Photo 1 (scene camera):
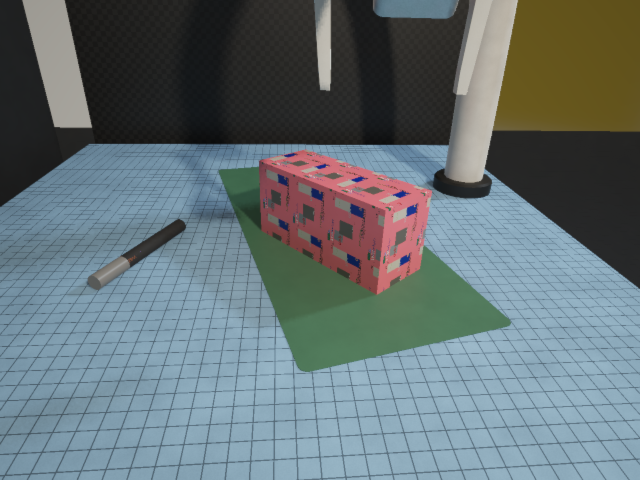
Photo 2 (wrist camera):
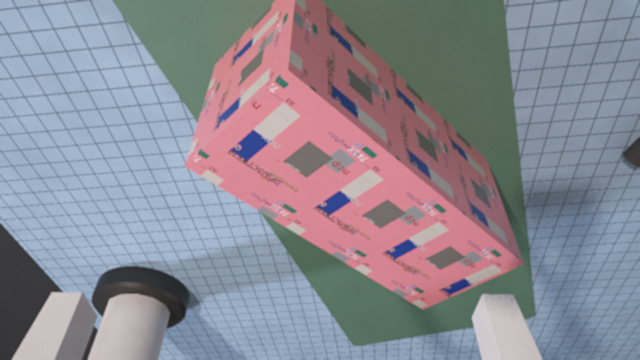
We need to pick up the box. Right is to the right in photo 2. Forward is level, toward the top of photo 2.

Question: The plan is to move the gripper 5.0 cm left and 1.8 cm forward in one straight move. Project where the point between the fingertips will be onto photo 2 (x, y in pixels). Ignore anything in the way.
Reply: (64, 264)

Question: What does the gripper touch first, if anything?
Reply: Nothing
